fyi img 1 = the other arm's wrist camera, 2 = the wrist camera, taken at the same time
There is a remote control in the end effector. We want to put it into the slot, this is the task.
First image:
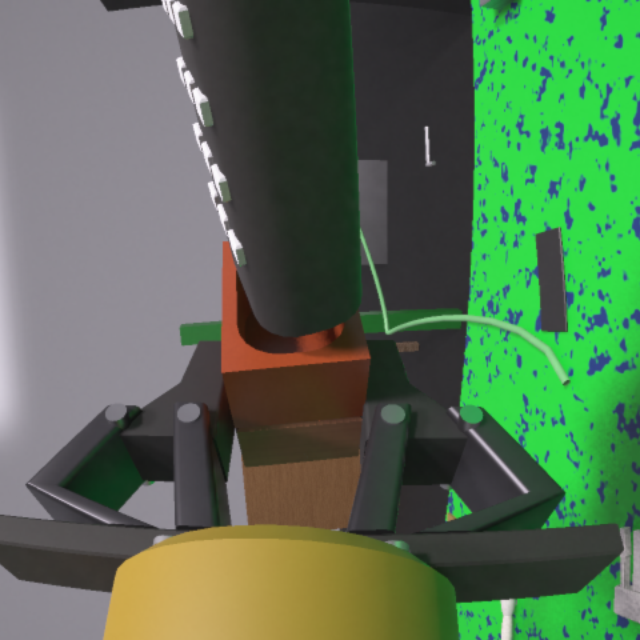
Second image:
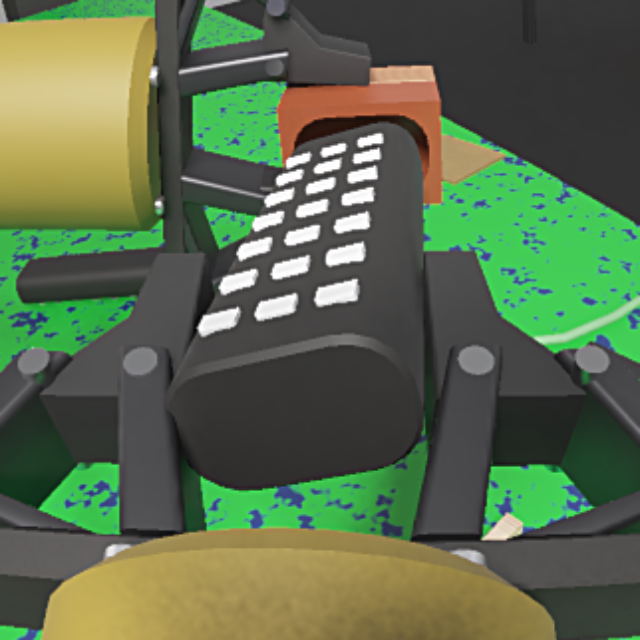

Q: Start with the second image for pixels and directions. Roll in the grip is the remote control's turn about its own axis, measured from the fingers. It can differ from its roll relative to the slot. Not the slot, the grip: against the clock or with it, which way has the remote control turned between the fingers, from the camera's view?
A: against
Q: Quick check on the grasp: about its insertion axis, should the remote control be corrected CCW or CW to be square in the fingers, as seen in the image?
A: CW
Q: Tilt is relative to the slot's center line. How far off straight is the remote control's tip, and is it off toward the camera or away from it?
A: 4°, away from the camera
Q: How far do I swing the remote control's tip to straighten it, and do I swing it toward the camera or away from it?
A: 4°, toward the camera
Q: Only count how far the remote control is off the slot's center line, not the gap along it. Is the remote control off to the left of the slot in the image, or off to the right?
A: It's off to the left.
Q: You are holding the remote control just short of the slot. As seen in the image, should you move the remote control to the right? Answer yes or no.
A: Yes
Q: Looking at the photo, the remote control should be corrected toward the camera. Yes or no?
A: Yes
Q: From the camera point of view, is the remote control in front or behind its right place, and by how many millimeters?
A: Behind, 2 mm
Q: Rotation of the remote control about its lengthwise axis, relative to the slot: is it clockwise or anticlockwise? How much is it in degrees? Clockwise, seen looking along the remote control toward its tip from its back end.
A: 13° anticlockwise
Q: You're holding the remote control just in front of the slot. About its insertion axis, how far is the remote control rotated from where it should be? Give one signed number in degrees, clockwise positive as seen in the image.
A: -13°
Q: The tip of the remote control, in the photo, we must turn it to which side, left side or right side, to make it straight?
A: left
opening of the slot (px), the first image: (287, 292)
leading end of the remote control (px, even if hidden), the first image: (294, 276)
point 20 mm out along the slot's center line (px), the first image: (282, 207)
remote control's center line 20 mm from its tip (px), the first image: (280, 188)
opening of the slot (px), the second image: (361, 156)
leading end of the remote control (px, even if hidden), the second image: (354, 170)
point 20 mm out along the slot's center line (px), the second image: (359, 188)
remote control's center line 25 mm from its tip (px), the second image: (345, 206)
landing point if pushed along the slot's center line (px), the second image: (355, 162)
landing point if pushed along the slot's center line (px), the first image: (295, 296)
